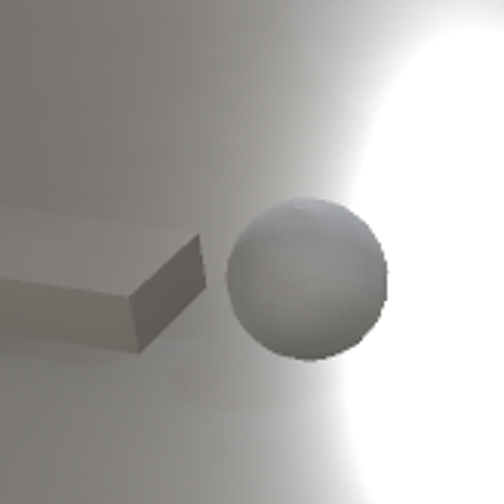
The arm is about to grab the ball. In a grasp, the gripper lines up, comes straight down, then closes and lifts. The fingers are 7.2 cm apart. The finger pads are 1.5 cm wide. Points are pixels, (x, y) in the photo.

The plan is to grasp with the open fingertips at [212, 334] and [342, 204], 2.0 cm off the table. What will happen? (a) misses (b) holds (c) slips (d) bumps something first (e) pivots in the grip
b
